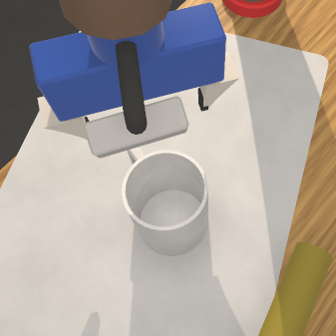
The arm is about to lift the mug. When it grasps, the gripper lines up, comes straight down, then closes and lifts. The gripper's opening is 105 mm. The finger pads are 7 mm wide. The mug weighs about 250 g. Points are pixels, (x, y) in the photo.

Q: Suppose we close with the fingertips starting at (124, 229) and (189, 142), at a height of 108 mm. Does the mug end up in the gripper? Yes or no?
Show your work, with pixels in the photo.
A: Way in: clear.
Between the pads: nothing. They close 5 mm short of it.
Answer: No
